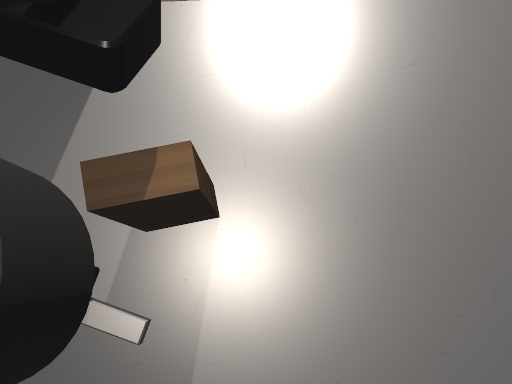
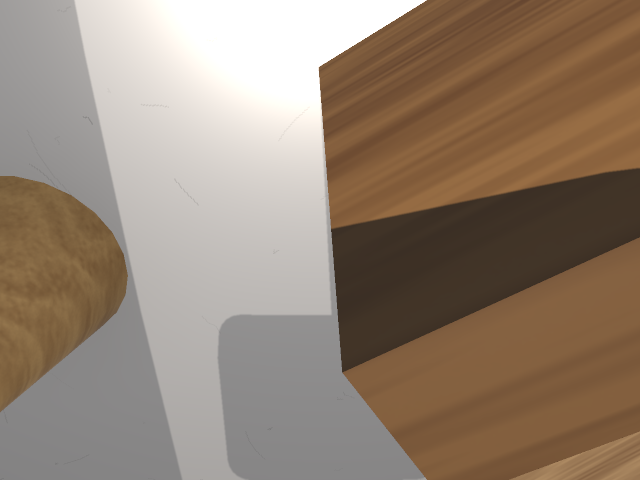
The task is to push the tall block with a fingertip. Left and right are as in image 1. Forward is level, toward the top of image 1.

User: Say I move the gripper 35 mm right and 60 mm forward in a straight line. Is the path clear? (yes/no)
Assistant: no
